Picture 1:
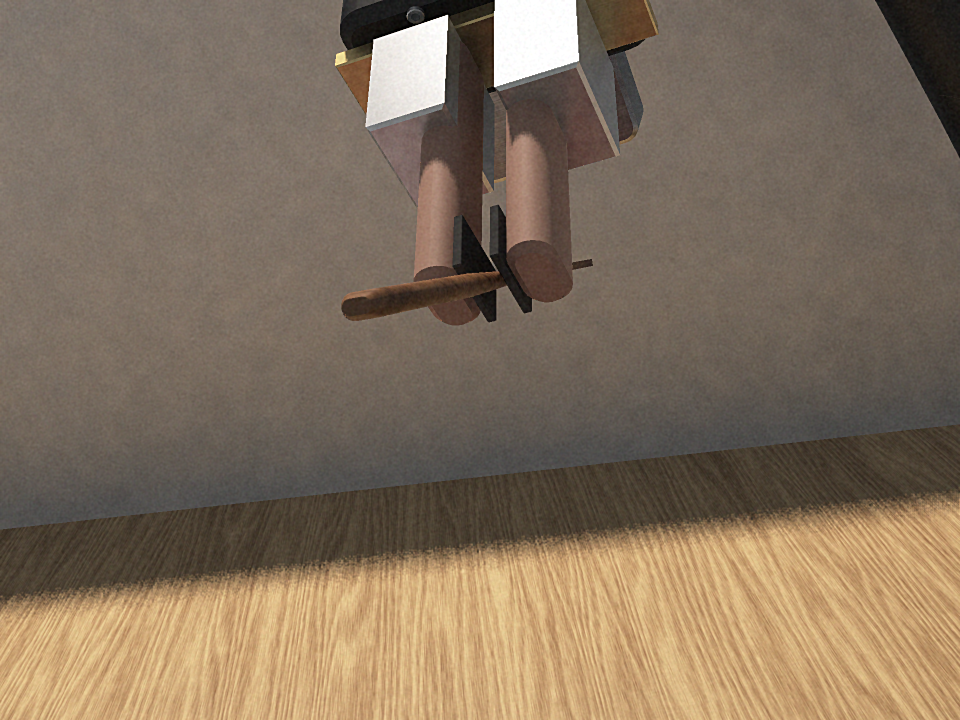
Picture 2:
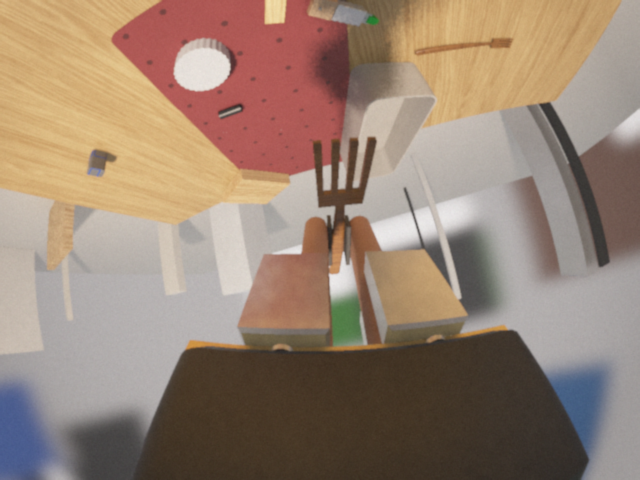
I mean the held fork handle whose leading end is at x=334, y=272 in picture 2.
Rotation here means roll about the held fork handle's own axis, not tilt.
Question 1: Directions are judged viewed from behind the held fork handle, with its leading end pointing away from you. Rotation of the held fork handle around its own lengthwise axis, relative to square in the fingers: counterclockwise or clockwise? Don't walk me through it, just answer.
Counterclockwise

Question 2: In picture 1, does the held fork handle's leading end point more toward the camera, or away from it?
Toward
